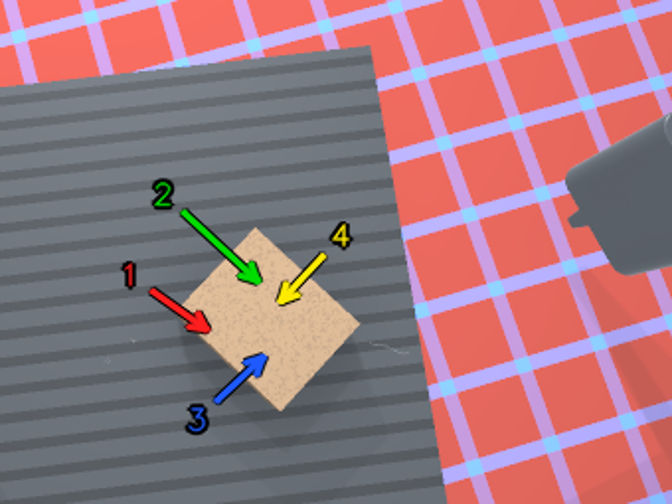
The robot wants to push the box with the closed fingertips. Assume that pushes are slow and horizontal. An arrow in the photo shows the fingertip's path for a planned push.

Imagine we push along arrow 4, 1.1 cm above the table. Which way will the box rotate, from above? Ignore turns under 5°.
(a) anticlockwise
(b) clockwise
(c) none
c
